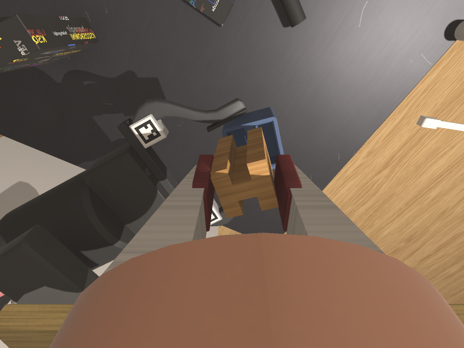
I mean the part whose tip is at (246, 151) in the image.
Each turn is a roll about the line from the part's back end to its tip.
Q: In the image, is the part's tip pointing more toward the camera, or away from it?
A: away
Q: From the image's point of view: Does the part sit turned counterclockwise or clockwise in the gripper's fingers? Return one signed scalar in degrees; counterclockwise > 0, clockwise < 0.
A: 17
